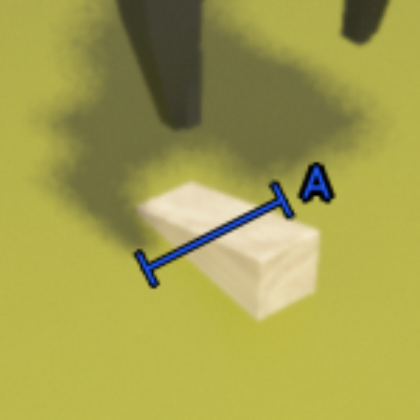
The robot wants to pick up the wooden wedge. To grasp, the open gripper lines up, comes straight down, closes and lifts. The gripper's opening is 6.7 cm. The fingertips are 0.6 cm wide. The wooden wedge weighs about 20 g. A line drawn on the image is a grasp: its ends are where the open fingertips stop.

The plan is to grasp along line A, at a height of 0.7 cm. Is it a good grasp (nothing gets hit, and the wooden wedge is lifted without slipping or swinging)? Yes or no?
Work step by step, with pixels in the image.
Open fingertips: (146, 268) and (282, 200)
Way in: clear.
The fingers overlap it by 0.9 cm from their tips.
Width at the pads: 2.6 cm
Once gripped, the pads press on it head-on.
Weight: about 20 g
Center of mass: (240, 245), 1.3 cm horizontally from the middle of where it's gripped
The pads can hold that.
Answer: Yes
